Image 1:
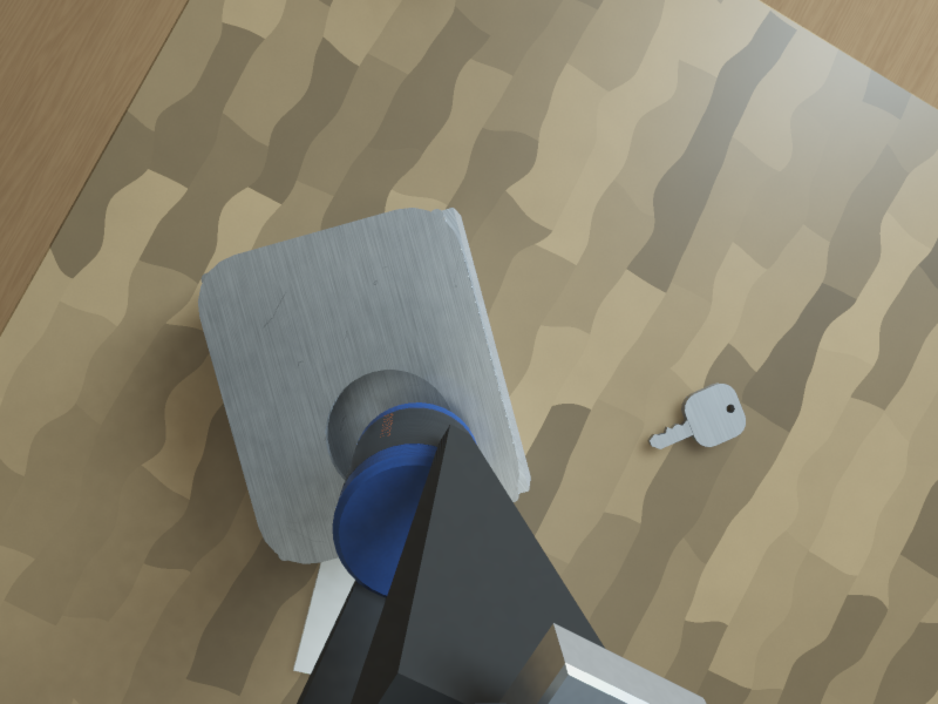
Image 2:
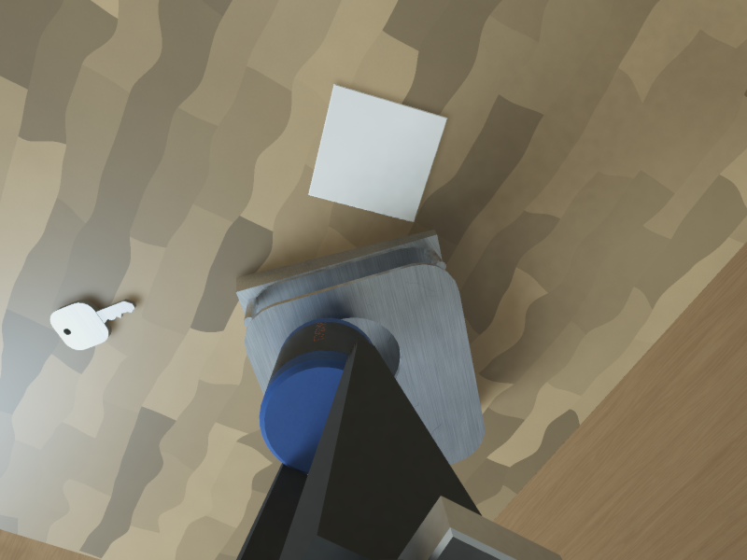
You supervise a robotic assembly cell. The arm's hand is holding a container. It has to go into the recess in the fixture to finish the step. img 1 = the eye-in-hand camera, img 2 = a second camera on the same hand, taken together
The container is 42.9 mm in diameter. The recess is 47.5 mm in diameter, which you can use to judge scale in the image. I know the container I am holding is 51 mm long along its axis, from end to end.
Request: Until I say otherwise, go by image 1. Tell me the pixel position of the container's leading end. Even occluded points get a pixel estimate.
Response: (417, 460)
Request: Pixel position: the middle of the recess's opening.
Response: (390, 435)
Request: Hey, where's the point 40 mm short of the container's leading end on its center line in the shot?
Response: (414, 515)
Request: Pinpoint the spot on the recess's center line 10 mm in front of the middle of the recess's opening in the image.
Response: (385, 440)
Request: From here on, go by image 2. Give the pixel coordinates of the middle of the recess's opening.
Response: (350, 363)
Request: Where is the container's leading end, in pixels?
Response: (328, 364)
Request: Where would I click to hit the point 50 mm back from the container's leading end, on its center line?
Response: (323, 421)
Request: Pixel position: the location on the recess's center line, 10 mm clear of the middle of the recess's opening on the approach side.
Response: (353, 375)
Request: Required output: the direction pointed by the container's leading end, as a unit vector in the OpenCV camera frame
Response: [-0.06, -0.21, 0.98]
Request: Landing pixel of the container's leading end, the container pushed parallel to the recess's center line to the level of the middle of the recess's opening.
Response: (326, 352)
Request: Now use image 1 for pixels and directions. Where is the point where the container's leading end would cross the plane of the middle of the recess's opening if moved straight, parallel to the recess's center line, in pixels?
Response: (420, 454)
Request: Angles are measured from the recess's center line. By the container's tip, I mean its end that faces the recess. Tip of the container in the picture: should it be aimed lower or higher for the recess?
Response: lower
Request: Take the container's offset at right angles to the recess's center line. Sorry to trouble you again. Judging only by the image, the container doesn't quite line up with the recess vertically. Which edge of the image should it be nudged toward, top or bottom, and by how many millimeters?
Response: Top, 7.0 mm
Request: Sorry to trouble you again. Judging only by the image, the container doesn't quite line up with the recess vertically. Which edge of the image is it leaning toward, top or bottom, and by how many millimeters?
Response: Bottom, 7.0 mm
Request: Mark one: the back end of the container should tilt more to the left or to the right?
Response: left
